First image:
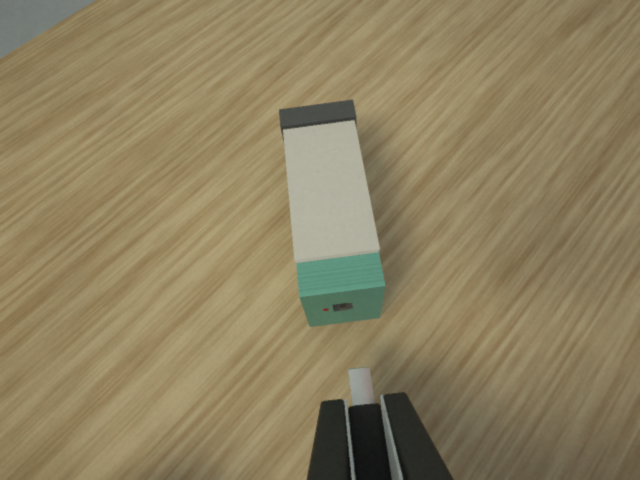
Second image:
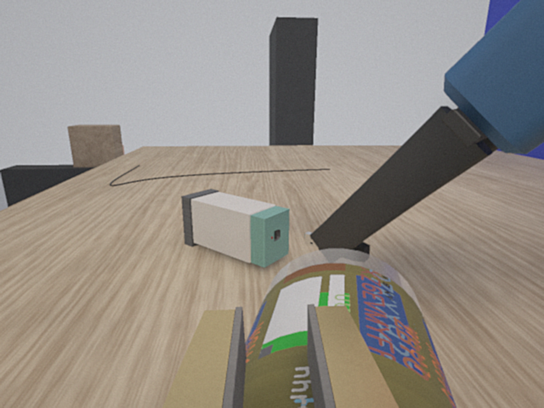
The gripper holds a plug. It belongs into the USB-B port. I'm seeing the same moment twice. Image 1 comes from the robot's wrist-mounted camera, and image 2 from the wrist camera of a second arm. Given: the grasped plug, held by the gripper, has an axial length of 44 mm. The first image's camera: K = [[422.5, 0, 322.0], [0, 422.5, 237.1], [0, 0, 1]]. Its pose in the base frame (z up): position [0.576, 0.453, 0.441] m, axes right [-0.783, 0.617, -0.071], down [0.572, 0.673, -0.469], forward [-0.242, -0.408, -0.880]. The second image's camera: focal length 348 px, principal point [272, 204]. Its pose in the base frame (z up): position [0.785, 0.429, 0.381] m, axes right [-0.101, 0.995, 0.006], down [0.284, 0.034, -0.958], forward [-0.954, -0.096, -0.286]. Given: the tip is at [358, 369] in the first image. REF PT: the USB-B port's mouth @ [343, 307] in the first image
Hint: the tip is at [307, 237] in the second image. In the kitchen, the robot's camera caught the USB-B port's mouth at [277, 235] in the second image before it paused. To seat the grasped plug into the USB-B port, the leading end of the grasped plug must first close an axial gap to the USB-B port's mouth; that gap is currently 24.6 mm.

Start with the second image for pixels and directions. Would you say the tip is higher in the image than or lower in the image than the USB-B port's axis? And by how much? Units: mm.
Higher, 4 mm
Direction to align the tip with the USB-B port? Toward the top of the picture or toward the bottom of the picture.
Down
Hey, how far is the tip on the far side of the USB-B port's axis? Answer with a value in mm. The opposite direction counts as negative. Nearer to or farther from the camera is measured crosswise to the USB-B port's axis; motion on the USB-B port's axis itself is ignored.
1
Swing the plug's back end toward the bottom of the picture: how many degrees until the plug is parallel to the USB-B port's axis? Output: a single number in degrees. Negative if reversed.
0
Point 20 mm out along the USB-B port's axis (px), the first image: [350, 359]
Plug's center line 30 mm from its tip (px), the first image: [371, 467]
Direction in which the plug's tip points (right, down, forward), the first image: [-0.09, -0.87, 0.48]
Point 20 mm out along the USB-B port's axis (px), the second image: [299, 241]
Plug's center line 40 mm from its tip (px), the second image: [360, 251]
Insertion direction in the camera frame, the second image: [-0.79, -0.18, 0.59]
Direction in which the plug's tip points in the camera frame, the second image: [-0.78, -0.17, 0.60]
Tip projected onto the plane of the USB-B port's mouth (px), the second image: [279, 229]
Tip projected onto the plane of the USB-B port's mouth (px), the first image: [349, 303]
